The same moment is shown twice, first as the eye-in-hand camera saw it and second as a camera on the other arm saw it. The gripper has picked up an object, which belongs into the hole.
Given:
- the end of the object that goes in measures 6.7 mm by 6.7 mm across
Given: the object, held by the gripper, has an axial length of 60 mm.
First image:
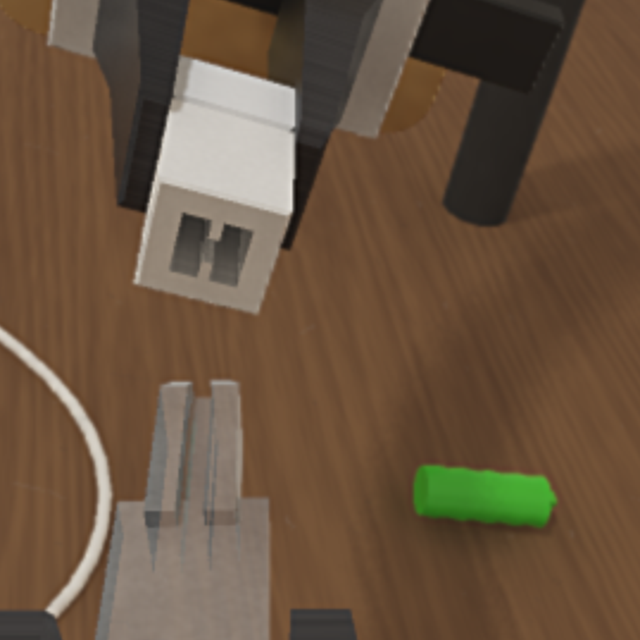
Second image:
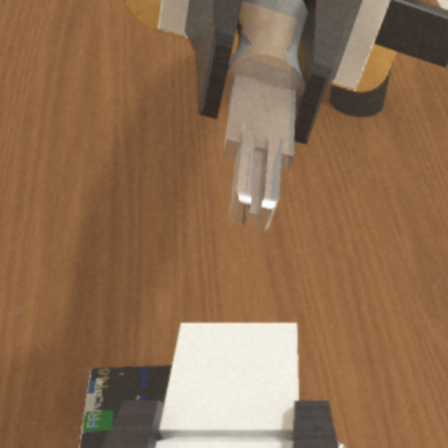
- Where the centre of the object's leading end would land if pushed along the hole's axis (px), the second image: (238, 343)
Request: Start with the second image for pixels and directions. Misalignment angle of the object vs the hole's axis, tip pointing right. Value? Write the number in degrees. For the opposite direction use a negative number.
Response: 1
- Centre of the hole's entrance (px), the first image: (210, 251)
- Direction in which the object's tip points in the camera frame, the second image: [-0.01, 0.82, -0.57]
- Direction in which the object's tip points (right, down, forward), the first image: [-0.03, -0.67, 0.74]
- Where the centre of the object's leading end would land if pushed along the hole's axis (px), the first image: (221, 229)
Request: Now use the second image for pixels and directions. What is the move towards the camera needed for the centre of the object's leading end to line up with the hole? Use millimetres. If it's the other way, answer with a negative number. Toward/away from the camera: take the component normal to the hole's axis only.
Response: -3
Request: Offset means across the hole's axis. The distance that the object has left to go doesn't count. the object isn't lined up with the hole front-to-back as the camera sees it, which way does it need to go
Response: back, away from the camera
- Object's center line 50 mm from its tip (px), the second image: (268, 42)
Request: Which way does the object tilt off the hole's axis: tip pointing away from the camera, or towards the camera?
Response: Away
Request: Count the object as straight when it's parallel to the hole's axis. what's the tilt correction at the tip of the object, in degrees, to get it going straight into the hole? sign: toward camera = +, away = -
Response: +8°
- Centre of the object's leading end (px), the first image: (203, 405)
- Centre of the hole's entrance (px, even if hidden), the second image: (244, 357)
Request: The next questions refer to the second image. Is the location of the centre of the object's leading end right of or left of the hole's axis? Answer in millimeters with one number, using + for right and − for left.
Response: -1
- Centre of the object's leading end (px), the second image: (252, 217)
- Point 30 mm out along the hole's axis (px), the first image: (188, 457)
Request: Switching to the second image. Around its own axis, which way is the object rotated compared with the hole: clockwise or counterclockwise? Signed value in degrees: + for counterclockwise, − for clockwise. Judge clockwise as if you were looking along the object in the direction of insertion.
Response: 18
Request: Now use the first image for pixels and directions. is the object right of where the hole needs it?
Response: yes
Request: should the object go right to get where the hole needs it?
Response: no
